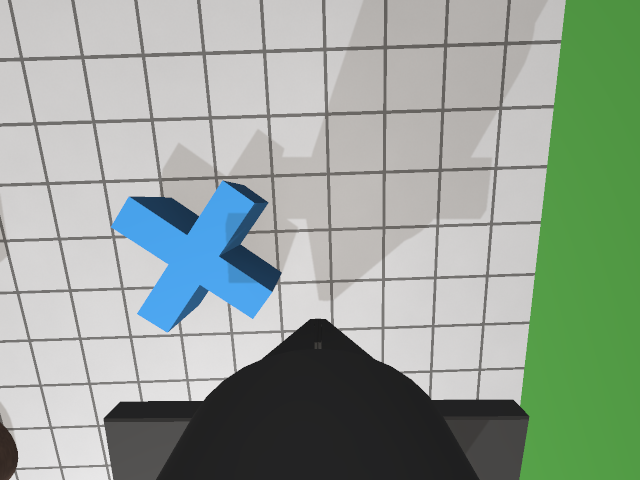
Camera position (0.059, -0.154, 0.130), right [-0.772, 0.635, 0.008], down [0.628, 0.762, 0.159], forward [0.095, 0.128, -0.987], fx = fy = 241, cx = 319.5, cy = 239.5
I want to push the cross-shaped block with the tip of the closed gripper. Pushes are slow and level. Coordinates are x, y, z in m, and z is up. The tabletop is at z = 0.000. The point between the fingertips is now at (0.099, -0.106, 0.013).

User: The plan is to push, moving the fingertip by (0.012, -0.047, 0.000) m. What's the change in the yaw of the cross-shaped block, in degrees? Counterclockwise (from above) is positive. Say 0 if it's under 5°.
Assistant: 0
